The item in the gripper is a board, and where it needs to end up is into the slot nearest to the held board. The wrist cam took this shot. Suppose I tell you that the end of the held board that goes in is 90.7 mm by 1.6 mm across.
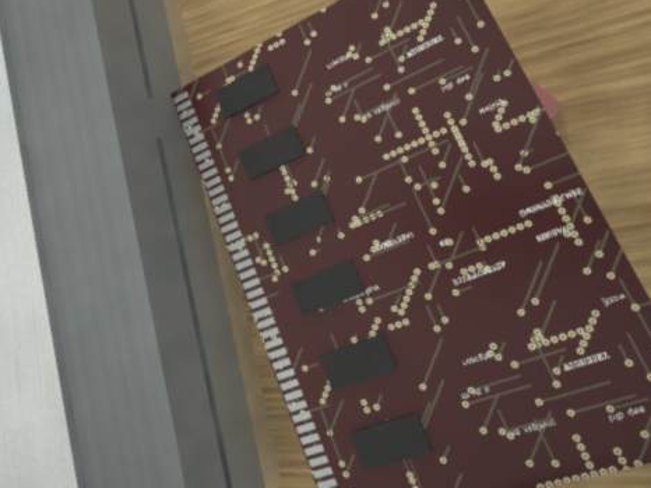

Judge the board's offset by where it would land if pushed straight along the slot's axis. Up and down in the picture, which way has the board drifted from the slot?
Up

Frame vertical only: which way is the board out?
Toward the top

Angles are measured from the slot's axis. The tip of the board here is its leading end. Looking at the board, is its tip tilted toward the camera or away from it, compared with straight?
toward

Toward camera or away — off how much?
4 mm away from the camera.

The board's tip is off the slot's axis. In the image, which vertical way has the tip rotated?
Down

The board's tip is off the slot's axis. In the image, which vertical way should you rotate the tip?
Up

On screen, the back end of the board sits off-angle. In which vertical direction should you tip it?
Down

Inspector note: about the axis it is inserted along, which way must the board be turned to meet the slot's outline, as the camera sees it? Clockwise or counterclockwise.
counterclockwise

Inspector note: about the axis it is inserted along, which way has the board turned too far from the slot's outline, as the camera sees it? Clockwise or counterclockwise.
clockwise

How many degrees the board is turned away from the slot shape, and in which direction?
4° clockwise
